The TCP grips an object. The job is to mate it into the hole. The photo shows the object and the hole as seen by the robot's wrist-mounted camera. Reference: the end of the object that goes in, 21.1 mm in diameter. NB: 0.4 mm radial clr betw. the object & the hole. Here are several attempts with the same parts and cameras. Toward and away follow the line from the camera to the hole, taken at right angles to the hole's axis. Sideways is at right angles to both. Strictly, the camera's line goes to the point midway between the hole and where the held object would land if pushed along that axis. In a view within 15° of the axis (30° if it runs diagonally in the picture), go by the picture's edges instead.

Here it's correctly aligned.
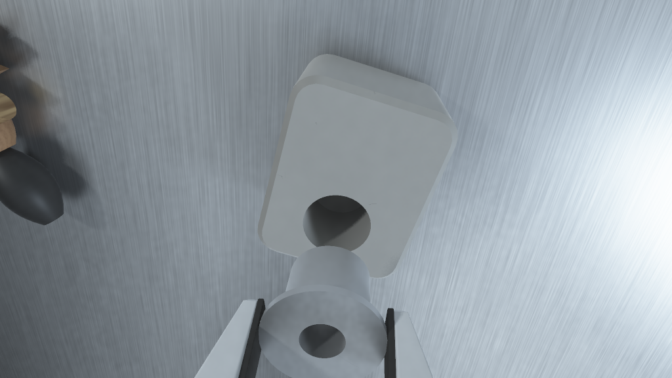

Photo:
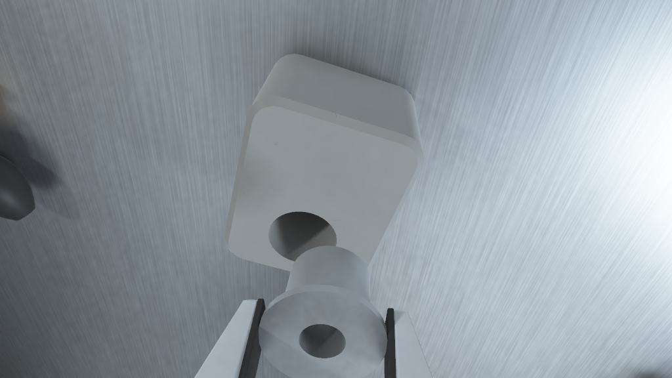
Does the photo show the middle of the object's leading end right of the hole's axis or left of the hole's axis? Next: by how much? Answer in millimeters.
9.7 mm right

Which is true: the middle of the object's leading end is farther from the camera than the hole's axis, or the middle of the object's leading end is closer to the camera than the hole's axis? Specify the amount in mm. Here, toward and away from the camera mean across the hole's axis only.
8.0 mm closer
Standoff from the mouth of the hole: 22.2 mm

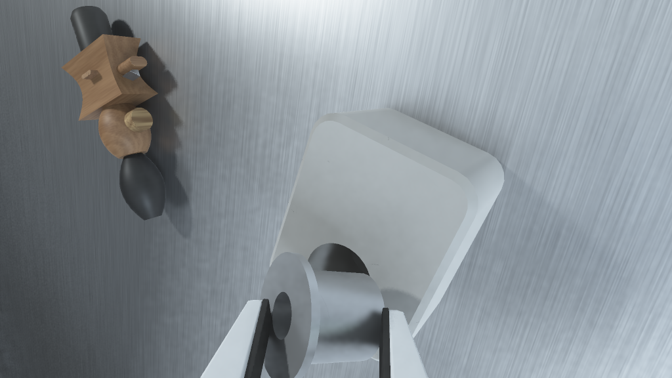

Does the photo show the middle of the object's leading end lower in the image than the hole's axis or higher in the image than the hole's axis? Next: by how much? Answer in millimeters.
11.1 mm lower

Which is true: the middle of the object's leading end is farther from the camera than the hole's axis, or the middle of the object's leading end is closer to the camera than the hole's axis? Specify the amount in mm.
7.7 mm closer
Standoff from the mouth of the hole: 11.7 mm

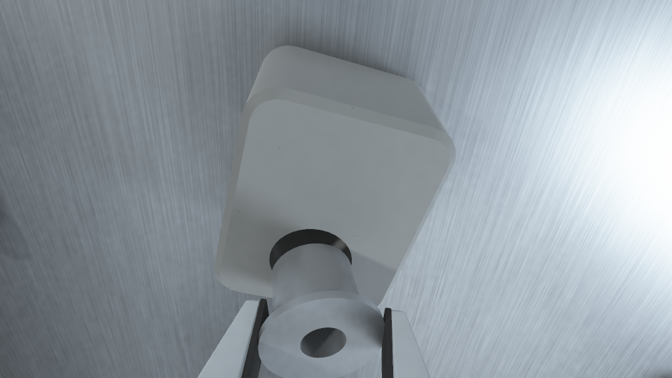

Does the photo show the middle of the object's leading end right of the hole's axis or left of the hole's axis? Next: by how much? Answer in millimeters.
0.3 mm right

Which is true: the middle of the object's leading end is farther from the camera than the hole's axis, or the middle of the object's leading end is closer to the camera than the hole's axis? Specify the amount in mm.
2.0 mm farther
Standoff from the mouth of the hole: 2.8 mm

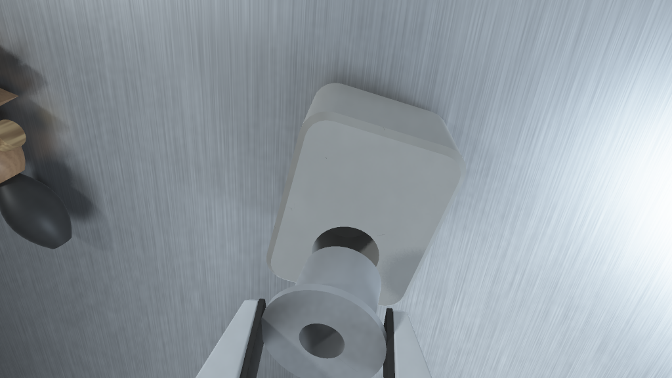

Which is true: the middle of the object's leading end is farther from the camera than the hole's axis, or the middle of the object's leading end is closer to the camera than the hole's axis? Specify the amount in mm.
9.1 mm closer
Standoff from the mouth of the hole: 23.4 mm

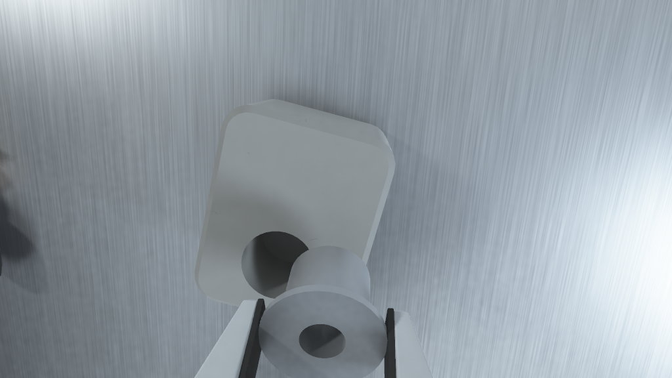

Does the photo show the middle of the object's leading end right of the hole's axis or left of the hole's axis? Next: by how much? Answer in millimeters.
15.1 mm right

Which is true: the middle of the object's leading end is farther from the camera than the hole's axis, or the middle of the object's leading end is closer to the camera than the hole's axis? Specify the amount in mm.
7.2 mm closer
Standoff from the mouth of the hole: 12.4 mm

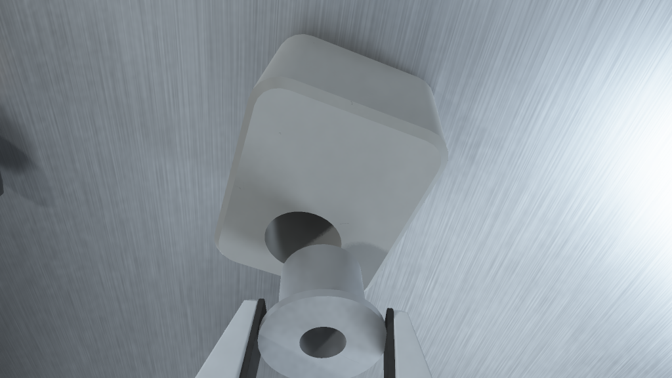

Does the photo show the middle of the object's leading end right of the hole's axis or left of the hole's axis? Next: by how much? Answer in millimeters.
6.6 mm right

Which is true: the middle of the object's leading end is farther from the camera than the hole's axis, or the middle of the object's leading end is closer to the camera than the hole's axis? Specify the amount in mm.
0.8 mm farther
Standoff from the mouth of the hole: 10.5 mm
